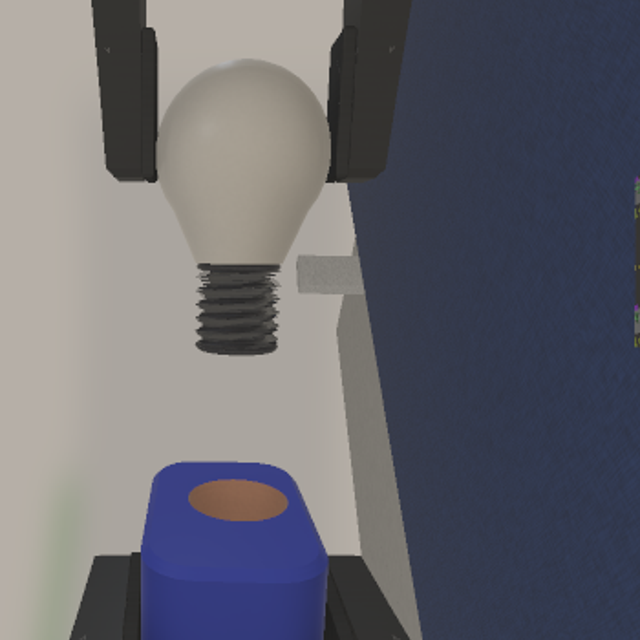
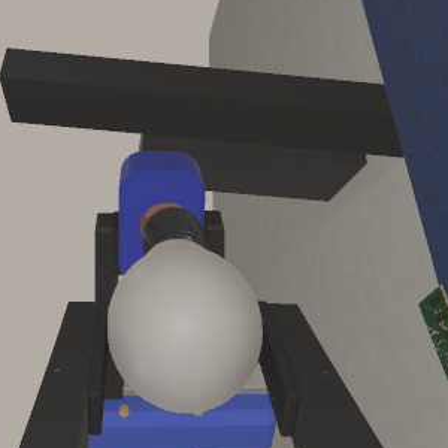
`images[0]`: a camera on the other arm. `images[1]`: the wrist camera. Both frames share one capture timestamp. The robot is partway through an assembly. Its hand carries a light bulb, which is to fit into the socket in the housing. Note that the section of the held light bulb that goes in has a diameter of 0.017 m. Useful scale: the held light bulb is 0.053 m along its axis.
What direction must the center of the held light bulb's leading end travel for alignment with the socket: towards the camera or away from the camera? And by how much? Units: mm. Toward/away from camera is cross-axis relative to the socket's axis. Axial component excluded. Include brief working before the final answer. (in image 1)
Image 1: leading end at [236, 348], socket at [237, 498]
Image 2: leading end at [172, 231], socket at [166, 226]
Let g be the gap along the axis, d the offset away from image 1's camera, and s the offset to the right in image 1
s ≈ -1.1 mm
In image 1 it looks 29.5 mm out along the axis: 0.91 g + 0.41 d = 29.5
In image 2 it looks 1.5 mm out along the axis: 0.52 g - 0.84 d + 0.16 s = 1.5
Solving: g = 26.1 mm, d = 14.1 mm
Final answer: 14.1 mm towards
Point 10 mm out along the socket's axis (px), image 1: [239, 447]
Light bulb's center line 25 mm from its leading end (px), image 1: [239, 220]
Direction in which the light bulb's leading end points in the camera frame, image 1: [-0.01, 0.98, 0.20]
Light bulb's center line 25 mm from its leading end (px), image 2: [179, 288]
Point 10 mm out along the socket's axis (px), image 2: [168, 242]
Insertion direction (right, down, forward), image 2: [0.00, -0.35, 0.94]
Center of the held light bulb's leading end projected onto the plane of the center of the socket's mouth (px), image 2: [167, 189]
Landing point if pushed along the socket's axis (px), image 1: [232, 470]
